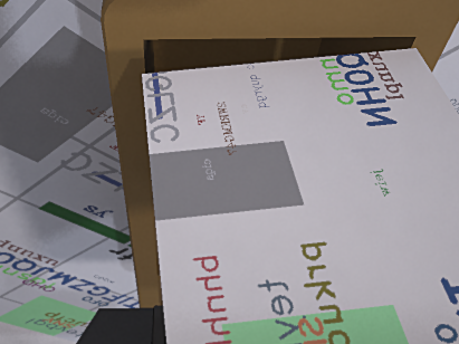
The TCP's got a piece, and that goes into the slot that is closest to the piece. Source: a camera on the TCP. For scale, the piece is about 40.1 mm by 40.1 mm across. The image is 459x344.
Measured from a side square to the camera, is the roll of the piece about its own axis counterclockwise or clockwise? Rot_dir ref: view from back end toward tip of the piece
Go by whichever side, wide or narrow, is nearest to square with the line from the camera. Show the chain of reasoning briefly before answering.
Across its tip, its midline runs from (153, 151) to (373, 129)
Square to the camera, that would run from (159, 167) to (377, 110)
So it's rolled about 15° clockwise
=> clockwise

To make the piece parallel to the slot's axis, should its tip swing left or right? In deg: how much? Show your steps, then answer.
Tip at (264, 140)
30 mm back along its center line: (316, 321)
If it were straight, that would be at (294, 321)
The difference has a component of 21.6 px right
At about 7.69 px/mm, that's 21.6 / 7.69 = 2.8 mm
Its back end leans asin(2.8 / 30) = 5° that way, so its tip points left
=> right, 5 degrees

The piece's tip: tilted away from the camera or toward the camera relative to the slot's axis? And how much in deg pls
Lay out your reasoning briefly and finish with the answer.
Tip at (264, 140)
30 mm back along its center line: (316, 321)
If it were straight, that would be at (294, 321)
The difference has a component of 2.3 px away from the camera
At about 2.6 px/mm, that's 2.3 / 2.6 = 0.9 mm
Its back end leans asin(0.9 / 30) = 2° that way, so its tip points toward the camera
=> toward, 2 degrees

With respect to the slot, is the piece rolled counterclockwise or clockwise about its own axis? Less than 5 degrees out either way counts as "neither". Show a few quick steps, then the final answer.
Across its tip, its midline runs from (153, 151) to (373, 129)
Matched to the slot, that would run from (153, 150) to (372, 130)
So it's rolled about 1° counterclockwise
=> neither
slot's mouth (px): (262, 124)
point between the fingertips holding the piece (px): (320, 324)
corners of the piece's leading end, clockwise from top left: (146, 73), (407, 48), (348, 188), (158, 207)
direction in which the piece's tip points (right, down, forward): [-0.10, -0.72, 0.69]
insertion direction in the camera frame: [0.00, -0.72, 0.69]
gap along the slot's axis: 3.7 mm
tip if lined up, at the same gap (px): (265, 140)
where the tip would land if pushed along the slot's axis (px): (261, 123)
